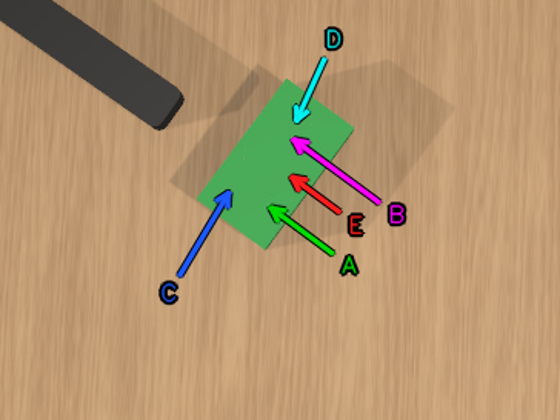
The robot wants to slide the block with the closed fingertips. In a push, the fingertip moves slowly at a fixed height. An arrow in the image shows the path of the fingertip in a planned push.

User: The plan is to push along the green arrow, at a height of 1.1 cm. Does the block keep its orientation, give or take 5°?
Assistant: No
